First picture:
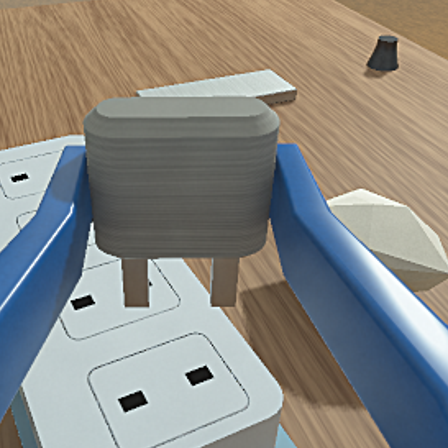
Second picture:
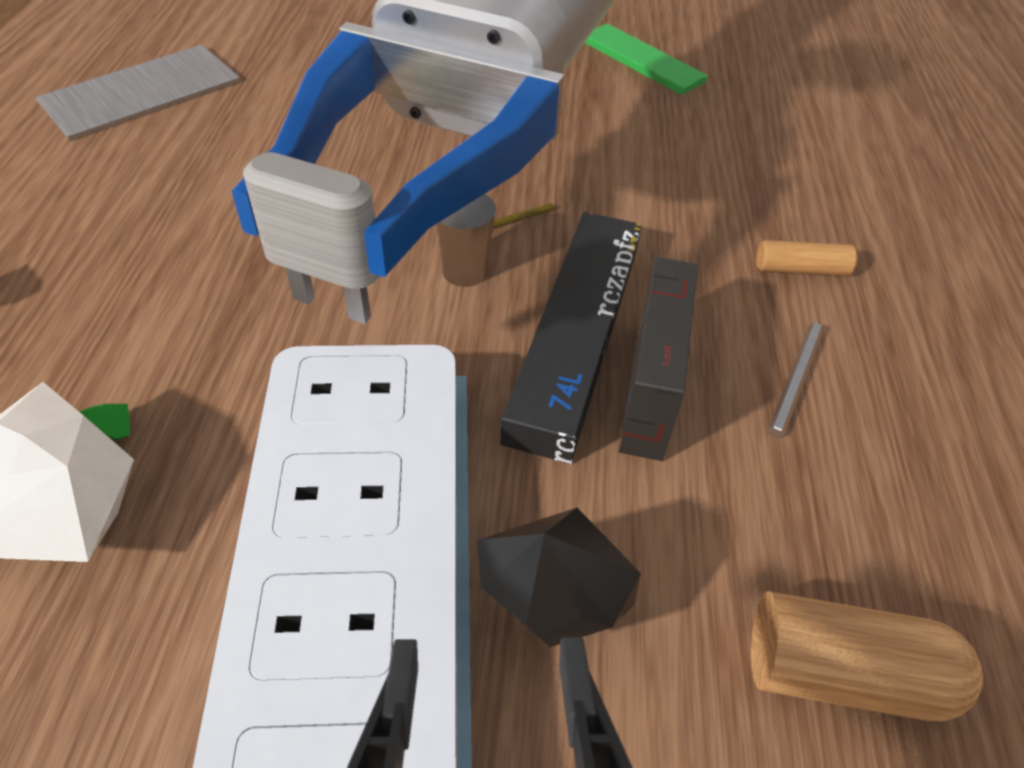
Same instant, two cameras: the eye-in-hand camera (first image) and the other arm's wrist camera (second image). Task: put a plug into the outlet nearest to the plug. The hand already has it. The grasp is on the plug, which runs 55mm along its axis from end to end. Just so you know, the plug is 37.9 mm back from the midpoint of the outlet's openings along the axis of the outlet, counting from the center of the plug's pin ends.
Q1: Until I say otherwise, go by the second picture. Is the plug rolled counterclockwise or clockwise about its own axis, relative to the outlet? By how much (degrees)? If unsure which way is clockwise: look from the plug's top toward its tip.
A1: 25° clockwise
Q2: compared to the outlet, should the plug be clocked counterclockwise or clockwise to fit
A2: counterclockwise
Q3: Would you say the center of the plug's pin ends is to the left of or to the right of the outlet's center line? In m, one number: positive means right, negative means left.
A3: -0.0011
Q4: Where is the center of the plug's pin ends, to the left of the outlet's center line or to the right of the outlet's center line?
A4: Left
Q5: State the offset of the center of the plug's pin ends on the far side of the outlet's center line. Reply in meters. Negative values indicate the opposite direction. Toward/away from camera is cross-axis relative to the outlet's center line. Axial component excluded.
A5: 0.0045
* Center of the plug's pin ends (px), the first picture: (179, 303)
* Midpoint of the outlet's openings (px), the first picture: (166, 388)
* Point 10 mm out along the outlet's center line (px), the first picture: (166, 366)
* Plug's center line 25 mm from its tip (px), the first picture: (180, 225)
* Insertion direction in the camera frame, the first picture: [0.02, 0.81, 0.59]
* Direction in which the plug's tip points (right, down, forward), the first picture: [0.02, 0.81, 0.59]
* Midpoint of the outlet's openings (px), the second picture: (350, 388)
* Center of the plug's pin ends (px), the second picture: (332, 308)
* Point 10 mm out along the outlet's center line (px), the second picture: (347, 371)
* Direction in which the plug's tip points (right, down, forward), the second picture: [-0.03, 0.64, 0.77]
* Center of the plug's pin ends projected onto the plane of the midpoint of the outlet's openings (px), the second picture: (346, 379)
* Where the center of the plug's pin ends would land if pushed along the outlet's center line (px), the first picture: (179, 396)
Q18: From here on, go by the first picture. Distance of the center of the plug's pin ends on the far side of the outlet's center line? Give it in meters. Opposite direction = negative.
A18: -0.0029
